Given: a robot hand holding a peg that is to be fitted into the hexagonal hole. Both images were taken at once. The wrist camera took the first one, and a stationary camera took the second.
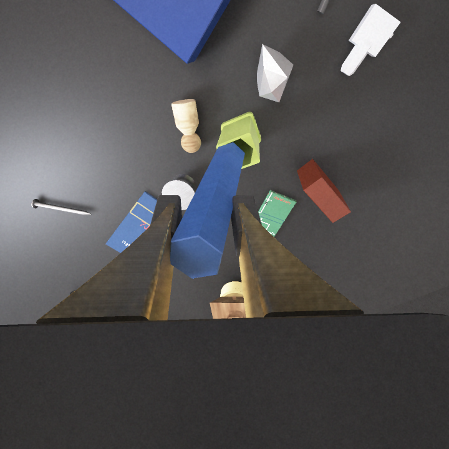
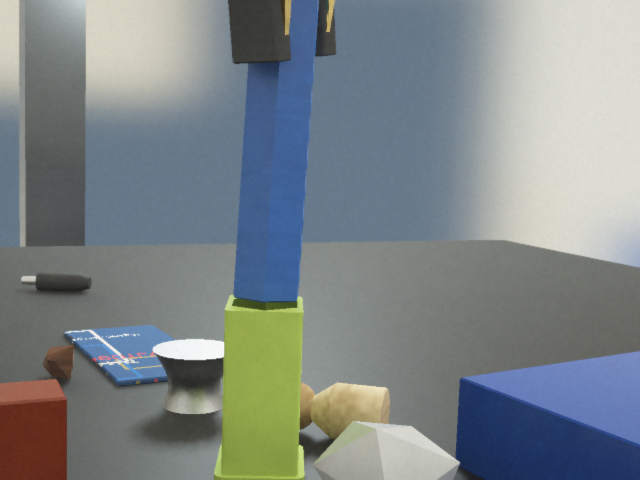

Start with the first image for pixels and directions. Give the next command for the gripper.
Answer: Swing the peg's rear end 3° to the right, pivoting on its tip. Roll it 3° anticlockwise, as seen from its rear end. Shift the peg 0.5 cm to the right and 0.3 cm nearer to the camera. Then push it straight in.
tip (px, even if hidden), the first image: (230, 157)
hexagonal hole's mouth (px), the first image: (238, 154)
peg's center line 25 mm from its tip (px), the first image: (225, 170)
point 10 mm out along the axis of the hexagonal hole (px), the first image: (237, 159)
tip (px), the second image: (266, 297)
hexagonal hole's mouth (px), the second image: (265, 303)
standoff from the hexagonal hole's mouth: 0.1 cm
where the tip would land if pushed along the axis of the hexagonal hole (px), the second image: (266, 299)
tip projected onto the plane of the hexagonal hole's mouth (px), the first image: (230, 156)
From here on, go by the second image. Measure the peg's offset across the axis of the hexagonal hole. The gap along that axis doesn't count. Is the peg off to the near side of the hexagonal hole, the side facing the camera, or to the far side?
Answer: far
